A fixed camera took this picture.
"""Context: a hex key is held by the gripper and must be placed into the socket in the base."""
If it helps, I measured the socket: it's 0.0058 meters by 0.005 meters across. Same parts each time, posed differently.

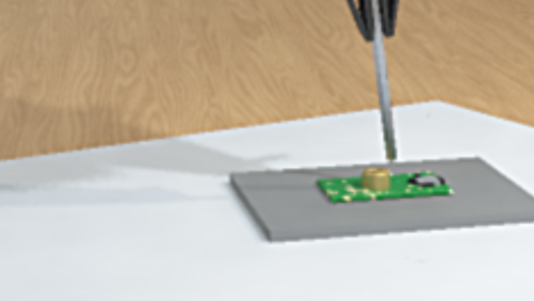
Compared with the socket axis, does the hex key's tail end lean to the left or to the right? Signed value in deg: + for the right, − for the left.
-6

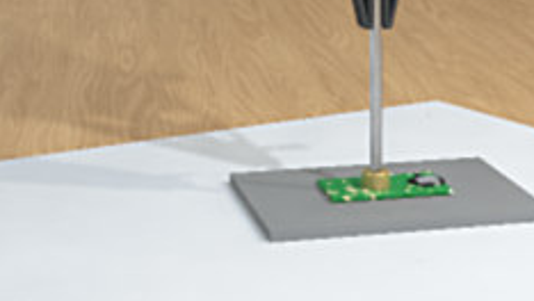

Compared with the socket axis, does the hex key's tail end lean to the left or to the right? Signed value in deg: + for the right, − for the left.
0
